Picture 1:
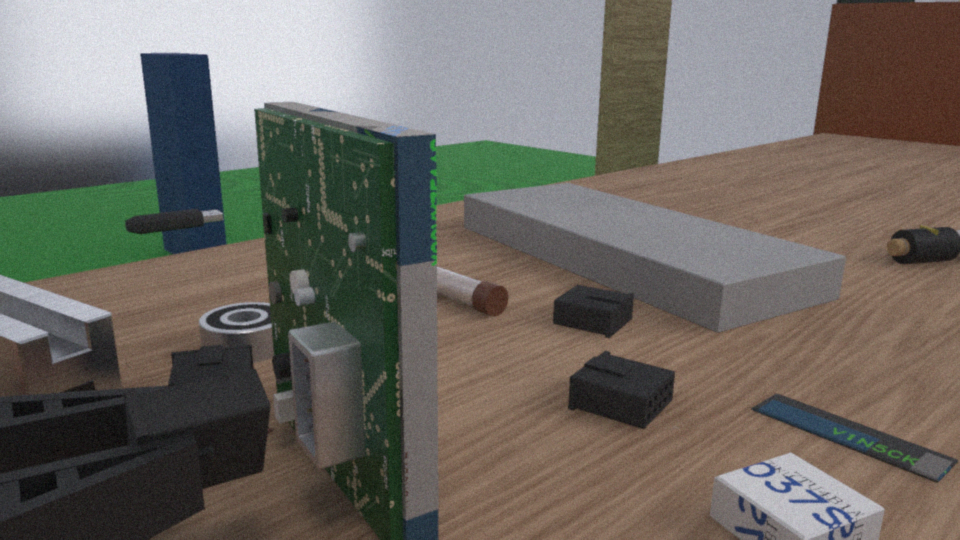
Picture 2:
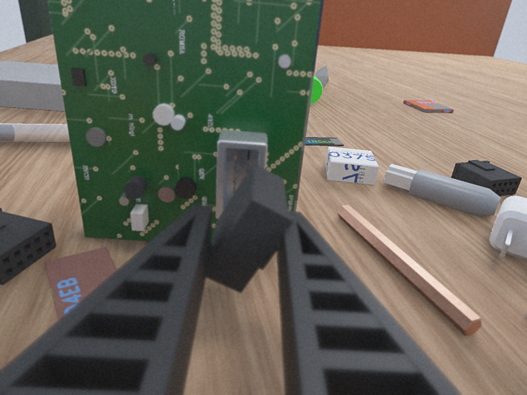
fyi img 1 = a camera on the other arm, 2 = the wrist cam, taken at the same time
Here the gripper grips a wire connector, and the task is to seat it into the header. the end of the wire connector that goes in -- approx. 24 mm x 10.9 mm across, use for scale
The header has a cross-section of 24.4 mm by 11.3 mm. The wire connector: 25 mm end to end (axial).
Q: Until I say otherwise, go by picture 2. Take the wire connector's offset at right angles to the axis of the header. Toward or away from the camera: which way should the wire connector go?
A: Toward the camera
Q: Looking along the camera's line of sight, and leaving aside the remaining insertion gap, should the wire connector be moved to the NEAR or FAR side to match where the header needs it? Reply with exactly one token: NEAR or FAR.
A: NEAR
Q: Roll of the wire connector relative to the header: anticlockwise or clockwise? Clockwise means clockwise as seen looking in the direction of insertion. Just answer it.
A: clockwise
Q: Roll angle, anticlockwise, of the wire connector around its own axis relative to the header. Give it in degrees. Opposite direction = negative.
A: -26
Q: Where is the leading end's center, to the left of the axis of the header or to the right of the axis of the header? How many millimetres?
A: 3.2 mm right
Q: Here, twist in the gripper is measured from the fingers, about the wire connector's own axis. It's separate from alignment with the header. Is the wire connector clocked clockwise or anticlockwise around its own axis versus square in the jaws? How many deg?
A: 26 degrees clockwise
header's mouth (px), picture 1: (303, 399)
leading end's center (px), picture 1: (259, 421)
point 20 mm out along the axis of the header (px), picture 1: (212, 422)
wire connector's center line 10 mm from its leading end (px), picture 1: (211, 433)
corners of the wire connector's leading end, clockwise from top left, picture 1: (255, 365), (271, 405), (263, 473), (248, 435)
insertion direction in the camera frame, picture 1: [0.84, -0.16, 0.51]
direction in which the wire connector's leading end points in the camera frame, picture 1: [0.84, -0.16, 0.51]
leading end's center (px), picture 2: (249, 202)
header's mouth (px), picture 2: (240, 183)
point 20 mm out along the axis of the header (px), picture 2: (236, 213)
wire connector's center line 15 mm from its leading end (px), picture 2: (247, 228)
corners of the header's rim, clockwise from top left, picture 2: (224, 147), (260, 150), (254, 217), (222, 214)
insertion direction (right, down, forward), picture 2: [-0.01, -0.45, 0.89]
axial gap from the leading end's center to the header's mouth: 11.0 mm
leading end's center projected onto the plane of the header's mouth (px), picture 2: (249, 186)
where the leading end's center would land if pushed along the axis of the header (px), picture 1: (308, 408)
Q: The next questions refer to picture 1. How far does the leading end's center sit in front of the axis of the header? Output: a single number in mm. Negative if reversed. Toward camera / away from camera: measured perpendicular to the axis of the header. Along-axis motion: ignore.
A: 2.4
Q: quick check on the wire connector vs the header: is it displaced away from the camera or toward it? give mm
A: toward the camera, 2.4 mm
